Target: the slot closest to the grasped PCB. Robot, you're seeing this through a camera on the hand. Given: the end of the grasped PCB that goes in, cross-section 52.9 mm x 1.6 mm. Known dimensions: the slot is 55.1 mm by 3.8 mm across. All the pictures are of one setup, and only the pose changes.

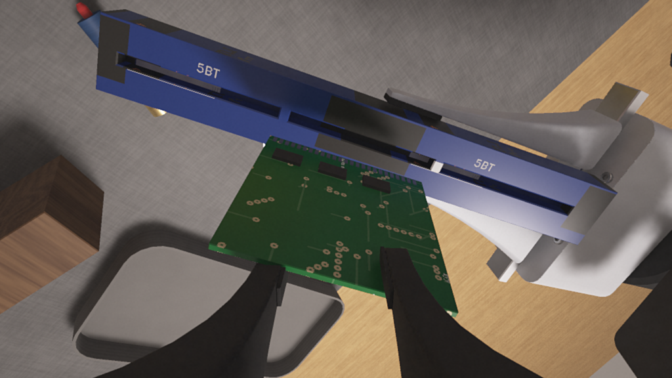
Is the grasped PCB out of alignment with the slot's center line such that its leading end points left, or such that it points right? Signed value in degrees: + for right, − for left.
3

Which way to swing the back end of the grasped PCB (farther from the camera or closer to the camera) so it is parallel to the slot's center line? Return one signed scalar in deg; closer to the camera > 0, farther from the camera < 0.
1

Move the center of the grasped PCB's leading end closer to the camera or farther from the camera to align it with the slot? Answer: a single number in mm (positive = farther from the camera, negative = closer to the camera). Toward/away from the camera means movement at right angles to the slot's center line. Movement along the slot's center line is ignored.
-2

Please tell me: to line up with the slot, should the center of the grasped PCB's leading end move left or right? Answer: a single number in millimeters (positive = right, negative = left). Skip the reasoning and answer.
6

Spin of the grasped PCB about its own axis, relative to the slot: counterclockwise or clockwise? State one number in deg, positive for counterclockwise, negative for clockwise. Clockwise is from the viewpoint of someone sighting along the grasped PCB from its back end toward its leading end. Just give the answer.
2

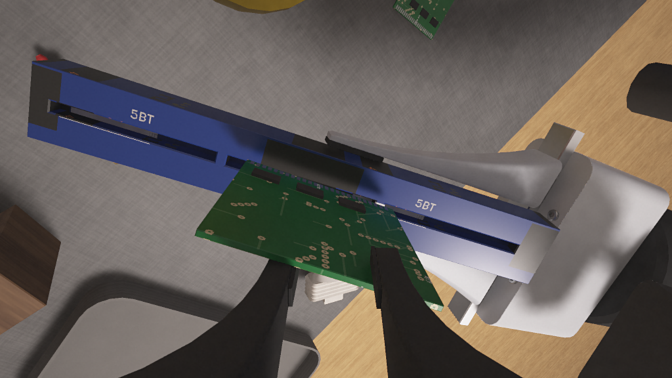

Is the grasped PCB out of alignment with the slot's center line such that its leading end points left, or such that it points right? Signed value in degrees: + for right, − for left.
-1

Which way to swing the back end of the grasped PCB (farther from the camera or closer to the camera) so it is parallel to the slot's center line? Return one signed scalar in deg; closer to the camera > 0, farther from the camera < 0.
-3

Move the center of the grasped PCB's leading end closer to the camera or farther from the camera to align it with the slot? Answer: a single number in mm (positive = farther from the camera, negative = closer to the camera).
2

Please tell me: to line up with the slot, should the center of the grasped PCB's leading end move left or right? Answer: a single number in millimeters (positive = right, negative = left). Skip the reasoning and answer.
-7

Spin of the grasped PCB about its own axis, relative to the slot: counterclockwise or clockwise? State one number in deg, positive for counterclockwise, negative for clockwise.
-2

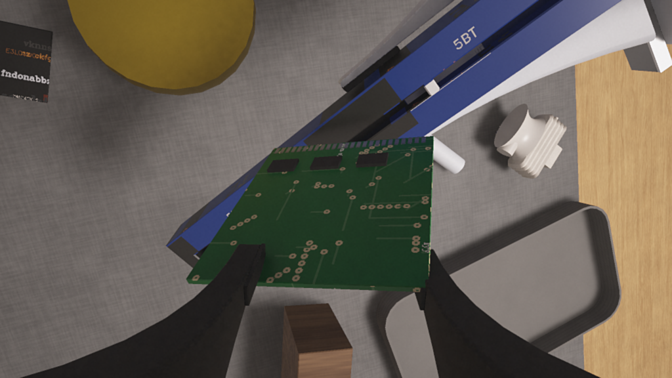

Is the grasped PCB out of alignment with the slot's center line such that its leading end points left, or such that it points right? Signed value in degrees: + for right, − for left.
10

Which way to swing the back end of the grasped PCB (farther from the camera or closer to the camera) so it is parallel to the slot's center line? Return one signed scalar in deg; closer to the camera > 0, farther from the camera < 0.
8

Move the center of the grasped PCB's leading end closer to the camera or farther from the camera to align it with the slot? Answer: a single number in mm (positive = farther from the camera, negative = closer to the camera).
3

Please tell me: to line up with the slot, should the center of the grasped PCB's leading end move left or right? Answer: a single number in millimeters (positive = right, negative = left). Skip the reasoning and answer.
3

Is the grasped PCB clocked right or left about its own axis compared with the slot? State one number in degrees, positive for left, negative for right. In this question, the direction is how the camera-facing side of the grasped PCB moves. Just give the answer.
-29

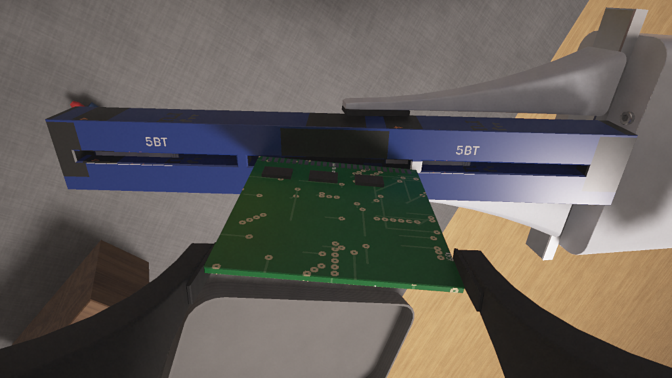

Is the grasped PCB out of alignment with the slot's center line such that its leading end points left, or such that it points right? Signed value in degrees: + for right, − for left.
-1

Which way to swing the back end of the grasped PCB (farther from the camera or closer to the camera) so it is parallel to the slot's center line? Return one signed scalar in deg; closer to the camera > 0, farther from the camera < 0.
0

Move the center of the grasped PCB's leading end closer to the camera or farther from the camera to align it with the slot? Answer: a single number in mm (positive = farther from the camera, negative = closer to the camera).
0

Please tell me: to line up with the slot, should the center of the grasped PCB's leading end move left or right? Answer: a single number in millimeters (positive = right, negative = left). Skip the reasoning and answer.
-3

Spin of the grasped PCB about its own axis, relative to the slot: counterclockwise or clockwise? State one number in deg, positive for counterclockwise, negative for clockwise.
-4

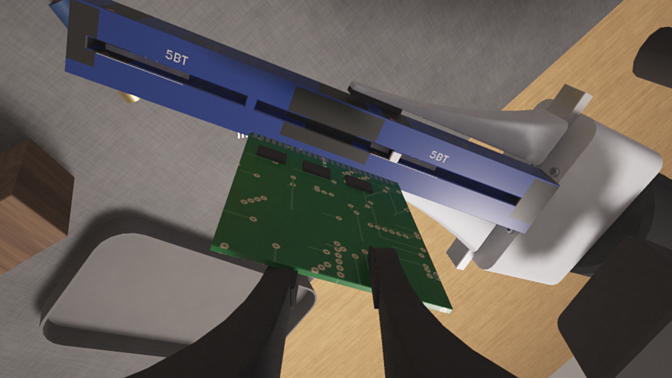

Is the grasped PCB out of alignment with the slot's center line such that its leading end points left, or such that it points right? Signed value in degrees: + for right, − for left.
-3

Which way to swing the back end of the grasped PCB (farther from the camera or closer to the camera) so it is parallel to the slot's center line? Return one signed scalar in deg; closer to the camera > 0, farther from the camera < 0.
1

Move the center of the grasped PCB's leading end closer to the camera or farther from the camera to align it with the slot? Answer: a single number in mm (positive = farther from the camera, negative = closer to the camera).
-3

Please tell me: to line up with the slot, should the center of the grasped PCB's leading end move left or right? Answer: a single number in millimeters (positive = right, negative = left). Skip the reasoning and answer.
0

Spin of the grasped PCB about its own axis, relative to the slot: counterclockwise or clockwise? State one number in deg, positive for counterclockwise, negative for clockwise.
-1

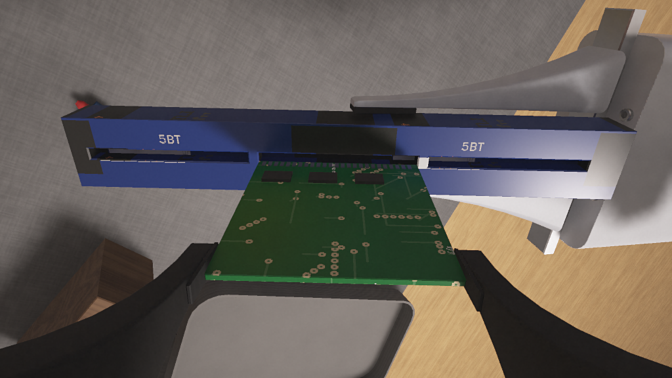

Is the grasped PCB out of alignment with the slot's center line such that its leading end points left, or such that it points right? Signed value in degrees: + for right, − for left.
0

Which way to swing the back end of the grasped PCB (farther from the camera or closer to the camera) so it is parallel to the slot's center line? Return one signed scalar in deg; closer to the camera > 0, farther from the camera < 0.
0

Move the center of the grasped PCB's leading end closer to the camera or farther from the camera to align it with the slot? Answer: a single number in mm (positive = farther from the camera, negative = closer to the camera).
0

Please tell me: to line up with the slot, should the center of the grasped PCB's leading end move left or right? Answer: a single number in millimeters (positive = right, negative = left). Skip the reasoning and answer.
0

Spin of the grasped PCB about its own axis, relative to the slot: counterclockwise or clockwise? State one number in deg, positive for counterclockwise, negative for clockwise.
0
